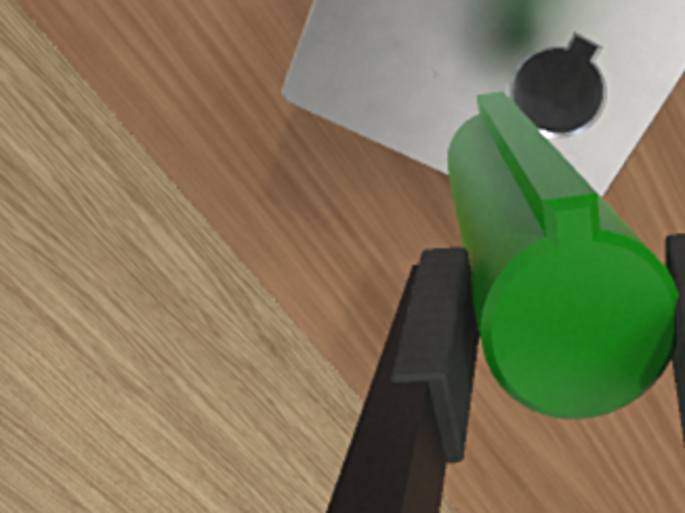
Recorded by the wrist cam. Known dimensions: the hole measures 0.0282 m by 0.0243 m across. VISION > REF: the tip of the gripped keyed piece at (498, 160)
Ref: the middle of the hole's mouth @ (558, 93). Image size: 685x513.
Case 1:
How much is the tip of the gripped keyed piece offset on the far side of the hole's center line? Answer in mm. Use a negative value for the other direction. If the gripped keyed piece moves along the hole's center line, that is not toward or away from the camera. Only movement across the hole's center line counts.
+3.0
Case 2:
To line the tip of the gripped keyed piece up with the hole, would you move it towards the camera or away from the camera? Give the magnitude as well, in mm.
3.0 mm towards
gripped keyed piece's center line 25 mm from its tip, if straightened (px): (490, 216)
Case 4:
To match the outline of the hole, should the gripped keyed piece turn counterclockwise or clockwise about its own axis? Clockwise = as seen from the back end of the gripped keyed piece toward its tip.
clockwise
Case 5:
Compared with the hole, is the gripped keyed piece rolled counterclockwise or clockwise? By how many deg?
33 degrees counterclockwise
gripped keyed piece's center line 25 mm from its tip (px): (509, 182)
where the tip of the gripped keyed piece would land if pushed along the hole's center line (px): (506, 99)
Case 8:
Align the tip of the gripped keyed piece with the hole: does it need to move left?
no
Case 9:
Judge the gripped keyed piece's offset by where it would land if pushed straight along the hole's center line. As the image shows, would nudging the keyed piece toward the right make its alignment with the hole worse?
No
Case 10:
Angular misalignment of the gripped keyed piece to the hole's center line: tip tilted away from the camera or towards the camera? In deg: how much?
19 degrees away
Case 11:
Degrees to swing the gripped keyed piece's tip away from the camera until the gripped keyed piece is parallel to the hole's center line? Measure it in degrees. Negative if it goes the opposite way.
-19
